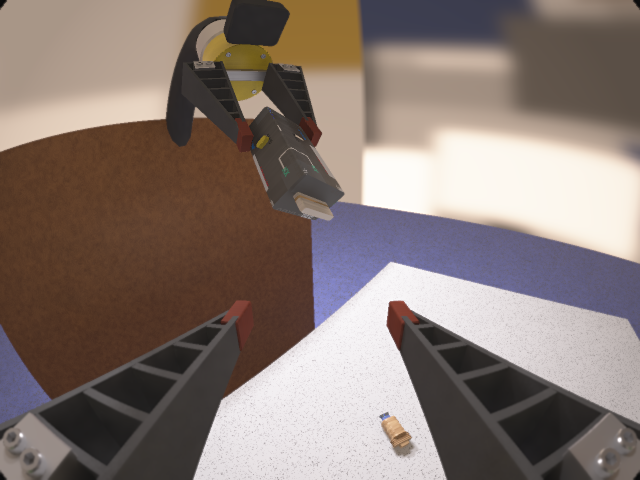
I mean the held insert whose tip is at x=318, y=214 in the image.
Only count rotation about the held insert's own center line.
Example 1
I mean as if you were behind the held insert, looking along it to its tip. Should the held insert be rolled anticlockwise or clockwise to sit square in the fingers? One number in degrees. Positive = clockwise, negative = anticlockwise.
28

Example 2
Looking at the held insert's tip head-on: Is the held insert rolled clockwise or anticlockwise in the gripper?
Clockwise

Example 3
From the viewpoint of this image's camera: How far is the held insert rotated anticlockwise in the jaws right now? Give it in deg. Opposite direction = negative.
-28

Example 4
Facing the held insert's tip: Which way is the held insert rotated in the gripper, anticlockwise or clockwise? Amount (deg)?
Clockwise, 28 deg
